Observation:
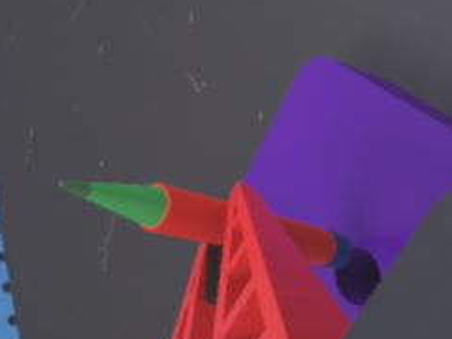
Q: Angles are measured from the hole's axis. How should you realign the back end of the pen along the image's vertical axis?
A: Tilt it down

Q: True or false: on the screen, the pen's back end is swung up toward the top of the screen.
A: True

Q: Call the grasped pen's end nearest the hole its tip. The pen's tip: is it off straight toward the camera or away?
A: Away, by 4°.

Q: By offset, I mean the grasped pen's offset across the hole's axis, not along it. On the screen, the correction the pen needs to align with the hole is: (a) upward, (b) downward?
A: (b) downward

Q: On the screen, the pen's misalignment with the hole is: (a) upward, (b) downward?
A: (a) upward

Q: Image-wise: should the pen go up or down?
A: Down
